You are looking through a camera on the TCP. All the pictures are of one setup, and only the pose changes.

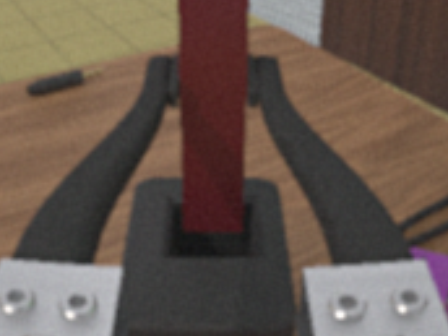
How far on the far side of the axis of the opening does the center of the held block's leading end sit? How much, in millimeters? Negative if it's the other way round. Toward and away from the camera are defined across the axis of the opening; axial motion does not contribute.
0.0

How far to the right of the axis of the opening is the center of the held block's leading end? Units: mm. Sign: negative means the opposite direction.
0.0
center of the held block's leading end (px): [212, 214]

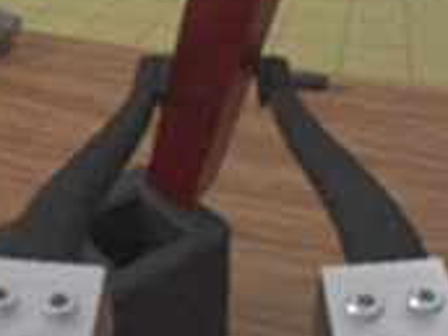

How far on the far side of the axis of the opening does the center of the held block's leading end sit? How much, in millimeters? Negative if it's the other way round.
10.6

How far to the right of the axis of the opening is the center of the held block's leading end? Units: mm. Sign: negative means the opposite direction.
15.1
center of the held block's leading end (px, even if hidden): [180, 183]

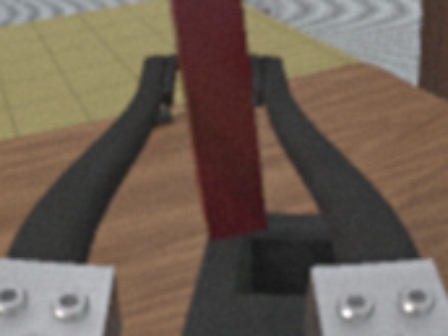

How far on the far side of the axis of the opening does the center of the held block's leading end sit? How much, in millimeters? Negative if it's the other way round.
8.5

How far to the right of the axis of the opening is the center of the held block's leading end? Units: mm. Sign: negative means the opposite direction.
-14.4
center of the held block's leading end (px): [233, 220]

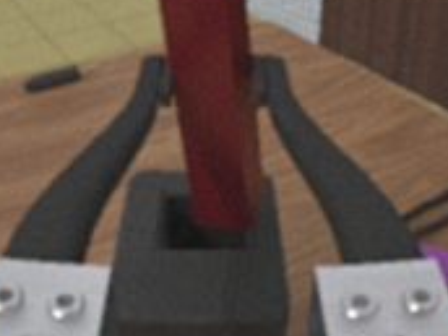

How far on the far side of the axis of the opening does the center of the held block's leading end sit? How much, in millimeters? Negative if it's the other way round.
1.2

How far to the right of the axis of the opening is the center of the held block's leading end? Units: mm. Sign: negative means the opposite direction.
6.7
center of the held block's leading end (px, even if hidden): [231, 211]

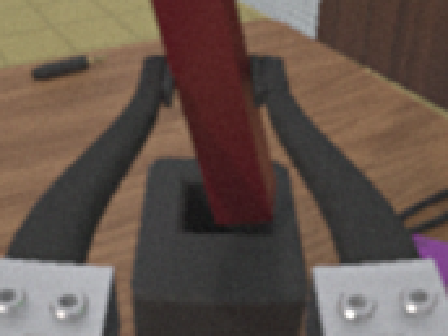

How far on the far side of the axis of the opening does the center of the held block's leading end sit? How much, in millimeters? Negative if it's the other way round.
-3.1

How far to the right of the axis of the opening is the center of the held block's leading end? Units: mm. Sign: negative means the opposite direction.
6.1
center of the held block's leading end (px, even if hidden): [247, 205]

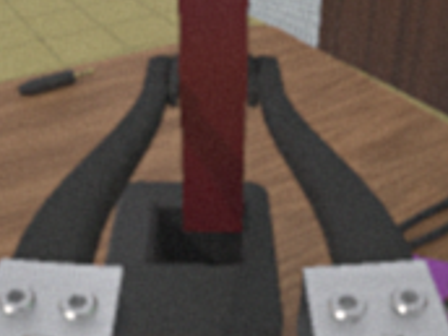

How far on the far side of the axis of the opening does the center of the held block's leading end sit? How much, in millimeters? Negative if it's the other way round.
5.1

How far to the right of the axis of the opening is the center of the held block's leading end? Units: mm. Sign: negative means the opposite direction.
3.8
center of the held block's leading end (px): [212, 214]

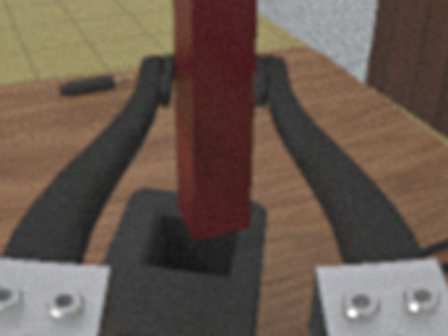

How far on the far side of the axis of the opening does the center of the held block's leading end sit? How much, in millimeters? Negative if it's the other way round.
-4.6

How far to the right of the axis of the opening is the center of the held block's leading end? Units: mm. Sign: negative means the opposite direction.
4.8
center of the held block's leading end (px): [212, 219]

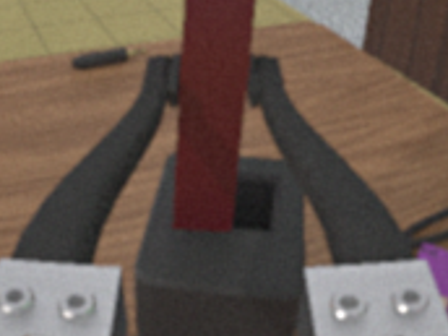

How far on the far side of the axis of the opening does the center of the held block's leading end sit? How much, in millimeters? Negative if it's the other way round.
-11.9

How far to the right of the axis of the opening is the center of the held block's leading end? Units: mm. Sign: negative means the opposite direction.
-9.3
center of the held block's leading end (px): [201, 214]
